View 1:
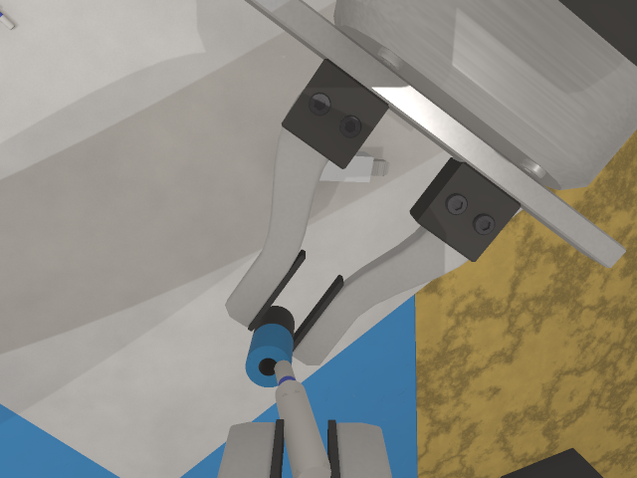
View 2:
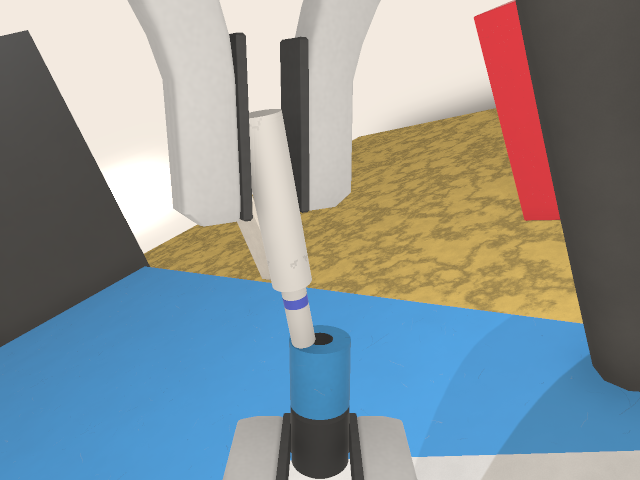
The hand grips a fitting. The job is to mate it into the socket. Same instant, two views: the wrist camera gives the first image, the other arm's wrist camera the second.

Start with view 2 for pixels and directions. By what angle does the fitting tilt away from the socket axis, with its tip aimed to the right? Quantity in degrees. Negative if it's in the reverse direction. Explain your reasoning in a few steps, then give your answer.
Tip at (303, 341)
30 mm back along its center line: (267, 157)
If it were straight, that would be at (301, 150)
The difference has a component of 33.2 px to the left
At about 7.2 px/mm, that's 33.2 / 7.2 = 4.6 mm
Its tail end leans asin(4.6 / 30) = 9° that way, so its tip points to the right
=> 9

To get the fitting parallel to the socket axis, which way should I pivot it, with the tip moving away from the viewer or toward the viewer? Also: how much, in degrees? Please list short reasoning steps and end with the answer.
If it were straight, the fitting would be seen about 62° from end-on
It's seen about 57° from end-on
Its tail end leans 62 - 57 = 5° toward the viewer, so its tip points away from the viewer
=> toward, 5°

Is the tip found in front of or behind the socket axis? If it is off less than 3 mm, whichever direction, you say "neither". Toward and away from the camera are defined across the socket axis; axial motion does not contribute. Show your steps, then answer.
View 2: tip at (303, 341), socket at (320, 338)
View 1: tip at (282, 367), socket at (268, 367)
Let g be the gap along the axis, d the offset away from view 2's camera, and s the offset to the right in view 2
s ≈ -2.6 mm
In view 2 it looks -0.4 mm out along the axis: 0.89 g + 0.46 d + 0.01 s = -0.4
In view 1 it looks -0.3 mm out along the axis: 0.48 g + 0.8 d - 0.36 s = -0.3
Solving: g = 0.5 mm, d = -1.9 mm
=> neither
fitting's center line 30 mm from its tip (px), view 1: (308, 458)
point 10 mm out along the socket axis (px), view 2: (320, 281)
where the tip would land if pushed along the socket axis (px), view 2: (303, 344)
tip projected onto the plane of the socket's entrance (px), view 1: (283, 366)

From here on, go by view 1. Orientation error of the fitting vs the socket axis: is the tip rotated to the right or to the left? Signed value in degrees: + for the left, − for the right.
11

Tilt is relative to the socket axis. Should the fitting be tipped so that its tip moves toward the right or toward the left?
Its tip should move toward the right.

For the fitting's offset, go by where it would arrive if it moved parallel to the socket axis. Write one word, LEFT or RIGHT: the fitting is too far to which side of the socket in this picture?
RIGHT
